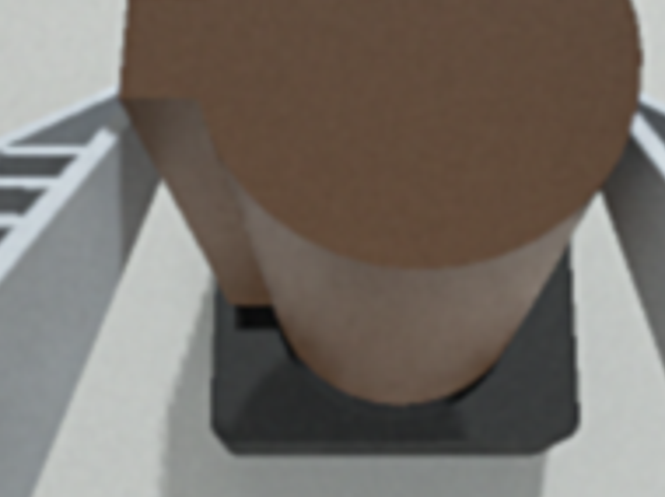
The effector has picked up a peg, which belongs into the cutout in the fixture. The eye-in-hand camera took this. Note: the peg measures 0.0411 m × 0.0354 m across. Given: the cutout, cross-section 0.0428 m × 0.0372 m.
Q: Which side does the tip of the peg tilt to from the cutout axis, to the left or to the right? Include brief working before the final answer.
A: Tip at x=399, y=273
50 mm back along its center line: x=408, y=175
If it were straight, that would be at x=426, y=175
The difference has a component of 18.3 px to the left
At about 9.57 px/mm, that's 18.3 / 9.57 = 1.9 mm
Its top leans asin(1.9 / 50) = 2° that way, so its tip points to the right
So: right
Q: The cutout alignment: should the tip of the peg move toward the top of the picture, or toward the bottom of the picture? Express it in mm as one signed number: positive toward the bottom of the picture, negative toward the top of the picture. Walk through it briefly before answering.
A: Tip at x=399, y=273, cutout at x=395, y=294
Gap along the axis ≈ 18.7 mm
Pushed straight in, it lands at x=392, y=298
Its miss has a component of 4.6 px toward the bottom of the picture
Scale that way ≈ 6.57 px/mm
Offset = 4.6 / 6.57 = 0.7 mm
So: -0.7
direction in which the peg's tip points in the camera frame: [-0.02, 0.35, 0.94]
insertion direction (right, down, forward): [-0.06, 0.35, 0.93]
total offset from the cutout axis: 0.9 mm
